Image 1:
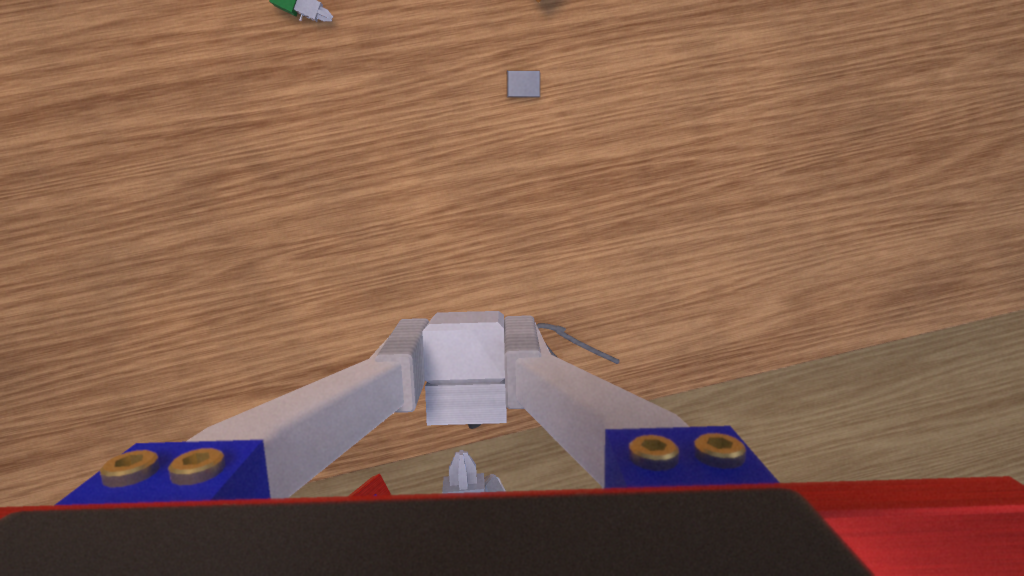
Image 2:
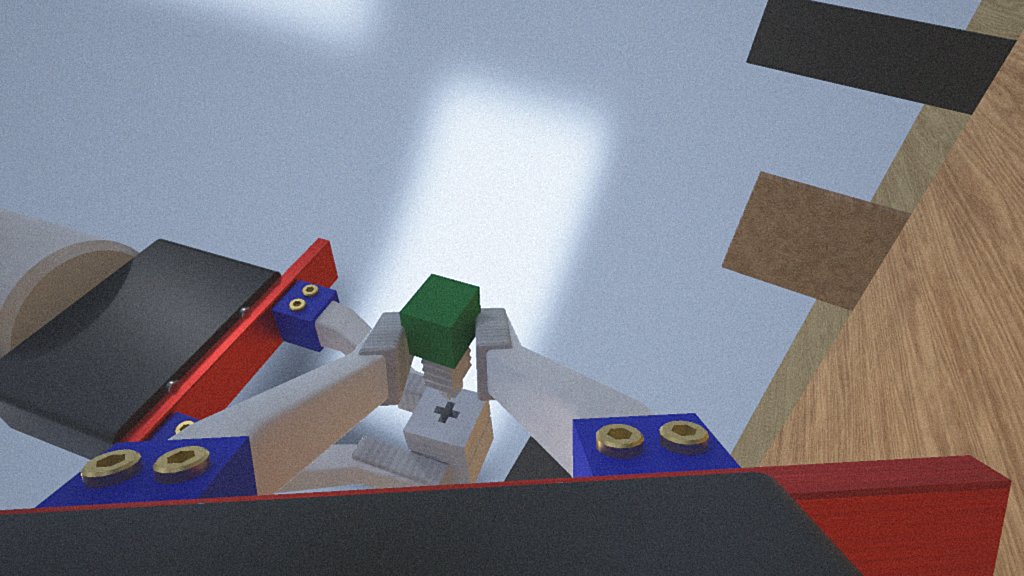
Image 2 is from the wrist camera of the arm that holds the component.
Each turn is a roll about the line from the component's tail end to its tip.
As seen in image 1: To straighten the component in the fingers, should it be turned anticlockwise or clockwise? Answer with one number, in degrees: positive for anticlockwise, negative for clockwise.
-26.3
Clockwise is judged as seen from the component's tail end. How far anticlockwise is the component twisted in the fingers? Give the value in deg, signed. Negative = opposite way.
-26.3
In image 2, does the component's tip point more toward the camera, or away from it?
away
